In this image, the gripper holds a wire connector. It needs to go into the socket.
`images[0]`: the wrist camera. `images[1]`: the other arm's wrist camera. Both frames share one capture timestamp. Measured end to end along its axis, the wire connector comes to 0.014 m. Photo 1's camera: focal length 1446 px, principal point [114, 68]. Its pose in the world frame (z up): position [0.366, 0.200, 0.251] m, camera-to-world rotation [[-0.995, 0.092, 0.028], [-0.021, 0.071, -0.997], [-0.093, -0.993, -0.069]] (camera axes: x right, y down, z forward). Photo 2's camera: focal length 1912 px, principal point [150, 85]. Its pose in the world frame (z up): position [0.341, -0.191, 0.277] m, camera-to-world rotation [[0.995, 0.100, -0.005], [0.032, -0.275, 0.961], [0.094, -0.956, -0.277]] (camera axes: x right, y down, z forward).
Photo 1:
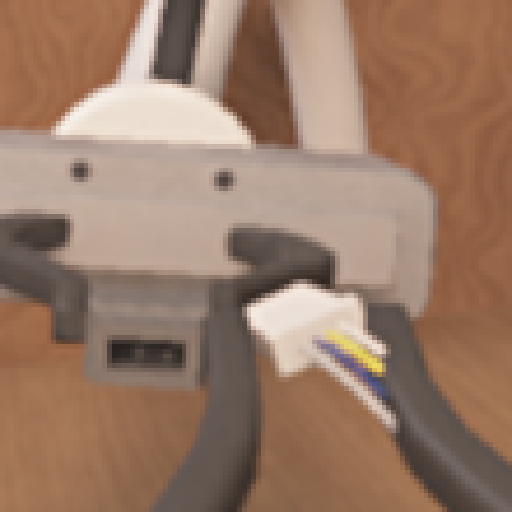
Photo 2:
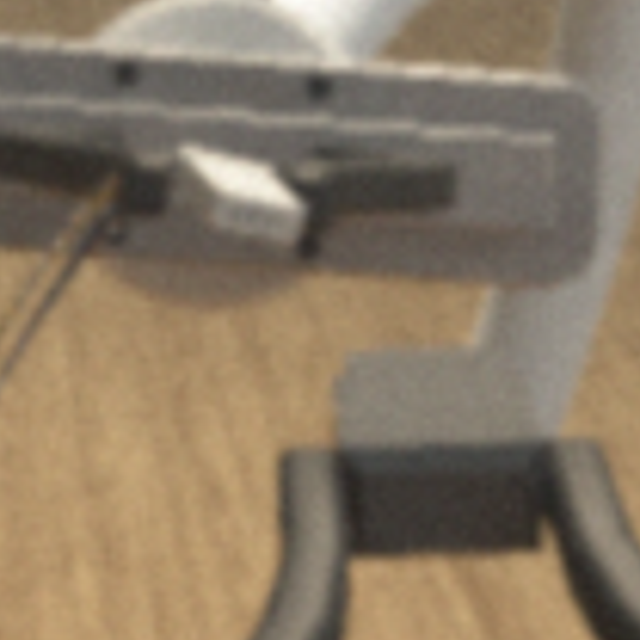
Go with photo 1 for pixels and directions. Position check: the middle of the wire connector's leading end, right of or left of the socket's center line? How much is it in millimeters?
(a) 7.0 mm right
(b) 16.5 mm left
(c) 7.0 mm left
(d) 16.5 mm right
d
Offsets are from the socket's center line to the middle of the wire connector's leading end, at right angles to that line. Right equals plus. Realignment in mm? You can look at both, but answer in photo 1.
-16.5 mm
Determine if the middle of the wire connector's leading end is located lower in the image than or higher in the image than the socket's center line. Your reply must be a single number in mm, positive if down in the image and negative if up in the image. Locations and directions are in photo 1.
-9.9
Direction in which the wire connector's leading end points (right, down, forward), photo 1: [-0.33, -0.03, 0.94]
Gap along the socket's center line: 20.4 mm
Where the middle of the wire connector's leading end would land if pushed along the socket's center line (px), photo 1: [260, 288]
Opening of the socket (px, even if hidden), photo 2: [420, 386]
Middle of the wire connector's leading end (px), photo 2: [258, 218]
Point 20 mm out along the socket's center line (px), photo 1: [145, 388]
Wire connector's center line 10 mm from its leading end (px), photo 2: [227, 188]
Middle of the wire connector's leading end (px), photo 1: [271, 314]
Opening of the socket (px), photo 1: [146, 356]
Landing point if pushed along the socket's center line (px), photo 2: [262, 297]
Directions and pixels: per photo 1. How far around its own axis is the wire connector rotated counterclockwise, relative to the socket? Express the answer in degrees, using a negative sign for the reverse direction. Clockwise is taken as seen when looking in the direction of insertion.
23
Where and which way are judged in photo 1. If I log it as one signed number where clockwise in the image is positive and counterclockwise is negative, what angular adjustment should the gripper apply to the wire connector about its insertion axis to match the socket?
23°
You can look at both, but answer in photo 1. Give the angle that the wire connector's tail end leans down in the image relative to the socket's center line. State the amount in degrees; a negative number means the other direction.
1
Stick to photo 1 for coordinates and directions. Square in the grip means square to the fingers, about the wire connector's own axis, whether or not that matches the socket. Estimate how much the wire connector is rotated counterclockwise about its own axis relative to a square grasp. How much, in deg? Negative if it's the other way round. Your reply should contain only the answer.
16
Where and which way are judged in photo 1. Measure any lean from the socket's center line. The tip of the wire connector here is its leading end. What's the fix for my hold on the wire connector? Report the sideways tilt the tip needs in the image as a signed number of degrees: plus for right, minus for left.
21°
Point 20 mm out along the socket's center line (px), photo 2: [403, 302]
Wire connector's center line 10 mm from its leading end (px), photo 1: [306, 330]
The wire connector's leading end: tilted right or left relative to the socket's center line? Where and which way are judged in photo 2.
Right
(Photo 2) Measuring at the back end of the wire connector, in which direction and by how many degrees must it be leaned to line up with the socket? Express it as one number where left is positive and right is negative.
-21°
